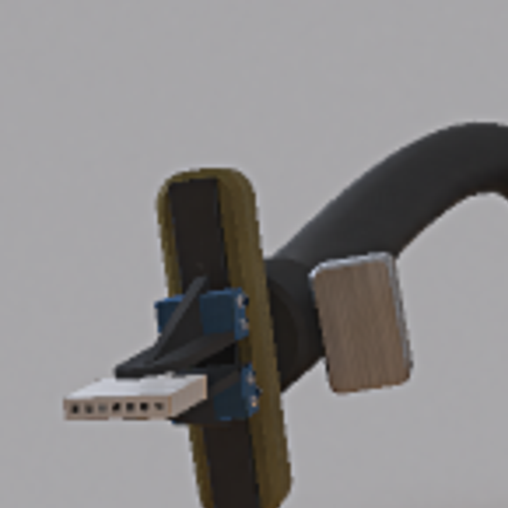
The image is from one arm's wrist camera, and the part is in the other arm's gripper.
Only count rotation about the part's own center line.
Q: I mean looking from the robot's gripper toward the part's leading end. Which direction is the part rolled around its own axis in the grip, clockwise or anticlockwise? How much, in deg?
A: 5.0° anticlockwise
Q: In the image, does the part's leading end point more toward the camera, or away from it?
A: toward
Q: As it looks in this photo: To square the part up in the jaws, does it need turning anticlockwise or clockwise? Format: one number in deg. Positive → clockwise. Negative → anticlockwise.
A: -5.0
